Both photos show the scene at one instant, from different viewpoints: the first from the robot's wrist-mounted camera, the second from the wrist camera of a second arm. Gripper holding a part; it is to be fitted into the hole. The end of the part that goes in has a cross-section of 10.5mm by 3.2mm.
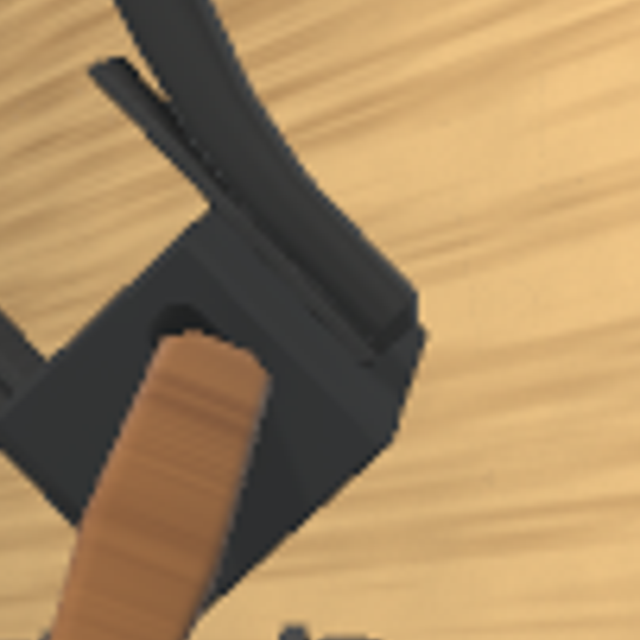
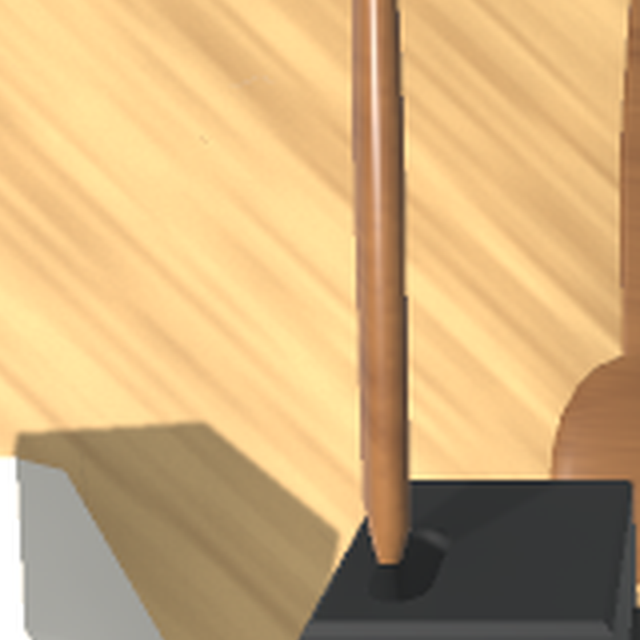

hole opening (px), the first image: (207, 362)
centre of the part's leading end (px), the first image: (220, 351)
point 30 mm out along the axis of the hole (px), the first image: (132, 463)
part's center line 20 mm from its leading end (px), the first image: (187, 443)
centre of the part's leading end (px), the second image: (386, 550)
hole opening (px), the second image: (410, 562)
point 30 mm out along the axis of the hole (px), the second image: (375, 246)
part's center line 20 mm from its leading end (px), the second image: (382, 337)
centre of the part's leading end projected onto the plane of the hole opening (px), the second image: (388, 562)
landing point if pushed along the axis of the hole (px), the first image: (222, 348)

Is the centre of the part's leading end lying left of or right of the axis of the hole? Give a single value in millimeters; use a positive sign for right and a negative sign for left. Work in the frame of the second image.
-2

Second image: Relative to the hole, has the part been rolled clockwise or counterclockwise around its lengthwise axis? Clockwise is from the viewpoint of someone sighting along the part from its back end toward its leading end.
counterclockwise

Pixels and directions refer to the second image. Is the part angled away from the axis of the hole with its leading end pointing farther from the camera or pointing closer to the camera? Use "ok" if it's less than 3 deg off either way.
closer

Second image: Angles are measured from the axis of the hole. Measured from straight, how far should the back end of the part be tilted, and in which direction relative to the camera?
6°, toward the camera

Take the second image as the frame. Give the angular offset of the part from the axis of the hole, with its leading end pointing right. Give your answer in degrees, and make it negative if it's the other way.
-5

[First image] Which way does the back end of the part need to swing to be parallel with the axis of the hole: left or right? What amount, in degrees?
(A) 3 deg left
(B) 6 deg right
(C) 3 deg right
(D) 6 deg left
A

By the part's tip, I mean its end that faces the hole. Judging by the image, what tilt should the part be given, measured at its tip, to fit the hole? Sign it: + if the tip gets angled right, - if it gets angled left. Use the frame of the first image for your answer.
3°

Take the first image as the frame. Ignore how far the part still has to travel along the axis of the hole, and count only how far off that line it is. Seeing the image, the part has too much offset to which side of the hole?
The right
